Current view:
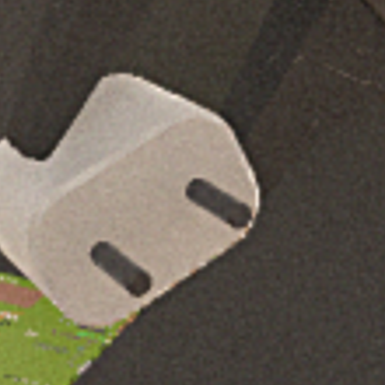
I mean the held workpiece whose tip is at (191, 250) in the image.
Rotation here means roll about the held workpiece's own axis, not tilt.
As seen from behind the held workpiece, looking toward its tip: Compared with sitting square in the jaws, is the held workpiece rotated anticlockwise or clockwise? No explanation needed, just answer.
anticlockwise
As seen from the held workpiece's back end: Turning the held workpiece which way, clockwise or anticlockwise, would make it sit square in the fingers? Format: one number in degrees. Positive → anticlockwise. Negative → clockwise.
-19
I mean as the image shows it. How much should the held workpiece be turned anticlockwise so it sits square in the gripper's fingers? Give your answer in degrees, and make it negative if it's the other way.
19
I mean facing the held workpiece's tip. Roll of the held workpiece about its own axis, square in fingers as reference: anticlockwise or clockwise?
clockwise
